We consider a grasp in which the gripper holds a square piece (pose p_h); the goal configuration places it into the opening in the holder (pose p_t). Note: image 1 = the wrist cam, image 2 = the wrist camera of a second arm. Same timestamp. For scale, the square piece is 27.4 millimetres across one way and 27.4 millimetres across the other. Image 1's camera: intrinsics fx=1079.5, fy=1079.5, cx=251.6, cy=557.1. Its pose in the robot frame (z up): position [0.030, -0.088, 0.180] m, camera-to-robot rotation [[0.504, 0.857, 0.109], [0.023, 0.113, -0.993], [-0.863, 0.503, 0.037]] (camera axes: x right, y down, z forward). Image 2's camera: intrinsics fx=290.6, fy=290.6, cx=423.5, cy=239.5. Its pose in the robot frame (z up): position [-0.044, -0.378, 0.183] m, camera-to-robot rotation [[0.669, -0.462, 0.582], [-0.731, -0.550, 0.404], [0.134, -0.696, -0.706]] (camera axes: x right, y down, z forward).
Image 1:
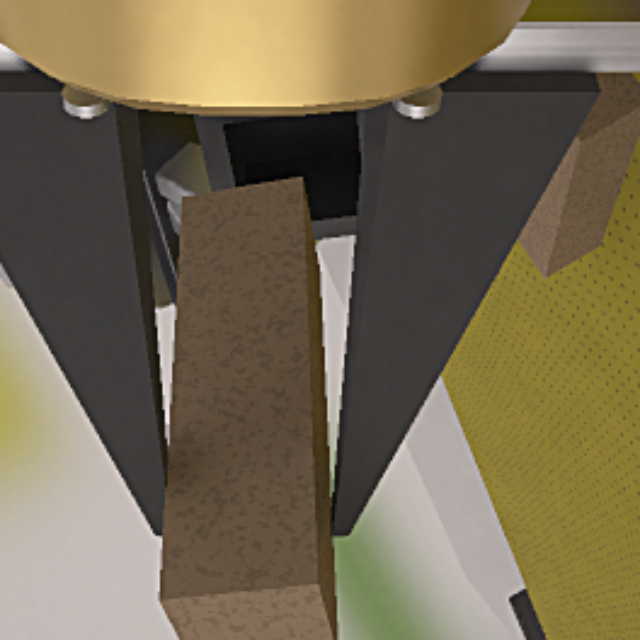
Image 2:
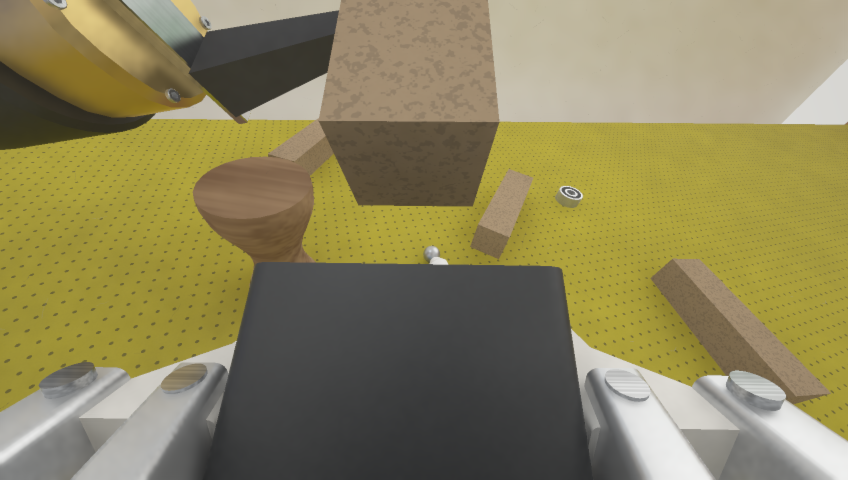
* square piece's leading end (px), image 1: (253, 235)
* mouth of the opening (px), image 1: (297, 171)
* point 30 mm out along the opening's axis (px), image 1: (300, 255)
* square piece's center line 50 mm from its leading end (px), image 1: (253, 396)
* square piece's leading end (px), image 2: (412, 173)
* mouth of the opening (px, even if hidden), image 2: (415, 294)
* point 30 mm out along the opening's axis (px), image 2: (419, 168)
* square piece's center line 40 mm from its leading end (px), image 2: (417, 33)
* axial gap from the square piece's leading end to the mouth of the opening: 22 mm
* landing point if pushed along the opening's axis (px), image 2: (407, 282)
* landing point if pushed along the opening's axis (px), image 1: (253, 175)

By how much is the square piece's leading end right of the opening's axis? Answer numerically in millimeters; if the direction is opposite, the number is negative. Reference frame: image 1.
-11

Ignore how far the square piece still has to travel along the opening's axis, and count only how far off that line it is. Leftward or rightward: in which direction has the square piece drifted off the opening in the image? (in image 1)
Leftward

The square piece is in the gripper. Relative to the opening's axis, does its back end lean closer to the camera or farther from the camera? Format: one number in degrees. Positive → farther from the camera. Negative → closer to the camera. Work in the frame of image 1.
-1

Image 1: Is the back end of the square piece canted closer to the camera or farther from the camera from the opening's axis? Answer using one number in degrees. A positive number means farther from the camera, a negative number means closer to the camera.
-1

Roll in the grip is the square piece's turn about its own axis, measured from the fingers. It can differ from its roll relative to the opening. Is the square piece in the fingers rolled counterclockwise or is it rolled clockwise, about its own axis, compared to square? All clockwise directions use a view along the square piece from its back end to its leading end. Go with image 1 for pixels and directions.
counterclockwise

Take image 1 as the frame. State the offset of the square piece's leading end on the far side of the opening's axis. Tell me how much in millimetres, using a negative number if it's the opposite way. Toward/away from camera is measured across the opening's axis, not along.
1

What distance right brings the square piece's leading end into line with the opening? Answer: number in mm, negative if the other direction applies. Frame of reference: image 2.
1

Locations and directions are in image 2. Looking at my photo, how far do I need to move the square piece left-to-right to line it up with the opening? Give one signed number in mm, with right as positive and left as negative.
+1 mm

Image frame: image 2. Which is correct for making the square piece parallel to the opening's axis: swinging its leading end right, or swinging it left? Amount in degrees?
left, 1°

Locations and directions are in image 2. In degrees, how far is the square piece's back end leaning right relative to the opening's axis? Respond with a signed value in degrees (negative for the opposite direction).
-1
